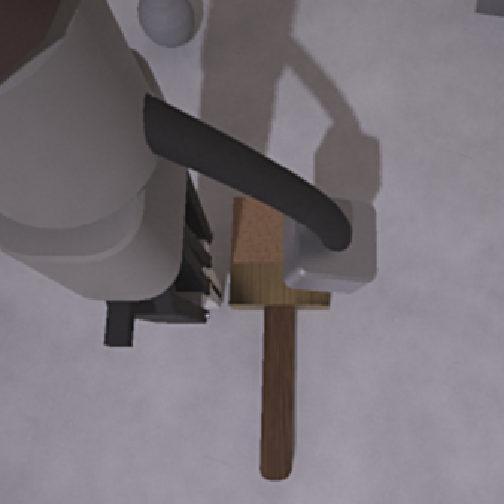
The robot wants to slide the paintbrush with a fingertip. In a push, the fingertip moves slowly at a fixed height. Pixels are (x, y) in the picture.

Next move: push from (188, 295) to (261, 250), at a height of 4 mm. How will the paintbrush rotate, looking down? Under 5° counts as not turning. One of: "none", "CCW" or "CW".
CW
